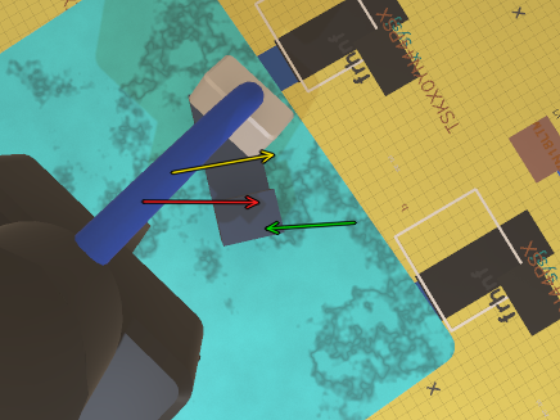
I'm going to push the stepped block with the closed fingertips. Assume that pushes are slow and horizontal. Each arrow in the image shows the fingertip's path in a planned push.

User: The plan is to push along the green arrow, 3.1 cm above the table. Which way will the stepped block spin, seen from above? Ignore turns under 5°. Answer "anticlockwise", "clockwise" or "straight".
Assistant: clockwise
